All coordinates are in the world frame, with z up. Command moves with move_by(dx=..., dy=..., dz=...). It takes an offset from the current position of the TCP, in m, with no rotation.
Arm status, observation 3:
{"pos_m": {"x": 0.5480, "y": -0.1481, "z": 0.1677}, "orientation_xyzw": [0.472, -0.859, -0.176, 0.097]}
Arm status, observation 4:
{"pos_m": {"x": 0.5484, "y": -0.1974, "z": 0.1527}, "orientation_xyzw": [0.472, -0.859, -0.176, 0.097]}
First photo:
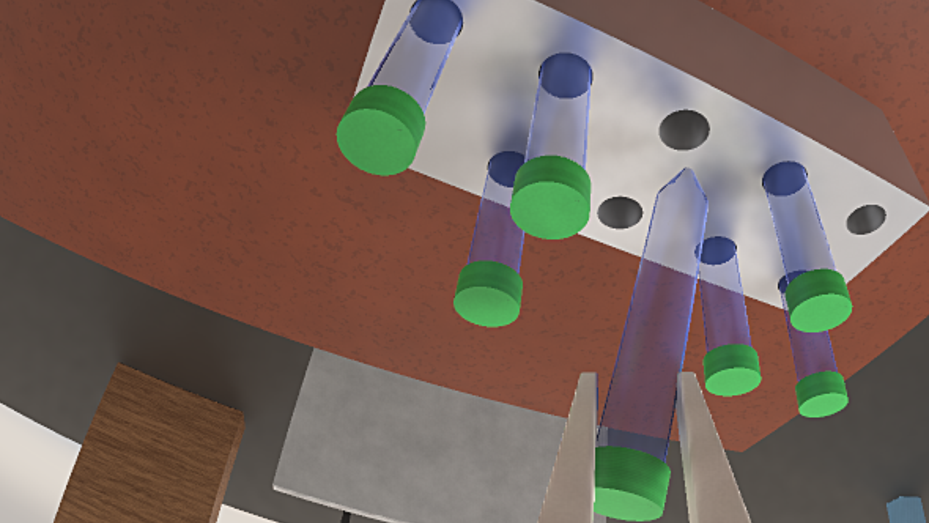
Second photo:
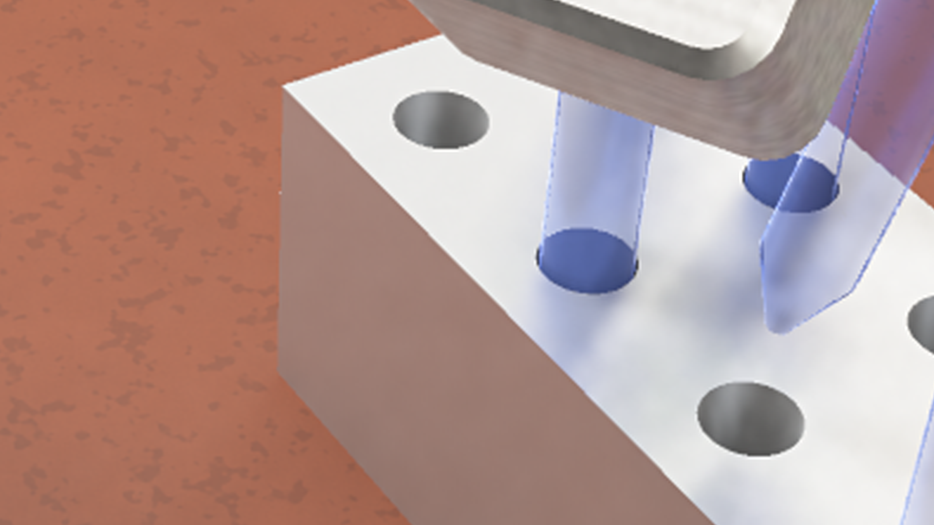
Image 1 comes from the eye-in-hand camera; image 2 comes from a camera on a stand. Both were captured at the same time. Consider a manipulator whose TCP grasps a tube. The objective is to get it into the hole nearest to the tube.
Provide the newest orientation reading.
[0.472, -0.859, -0.176, 0.097]
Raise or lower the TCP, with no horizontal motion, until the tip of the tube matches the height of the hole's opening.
move_by(dx=0.0000, dy=0.0000, dz=-0.0150)
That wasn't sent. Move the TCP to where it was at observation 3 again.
move_by(dx=-0.0004, dy=0.0493, dz=0.0150)
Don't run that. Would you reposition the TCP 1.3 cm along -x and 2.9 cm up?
move_by(dx=-0.0130, dy=0.0000, dz=0.0290)
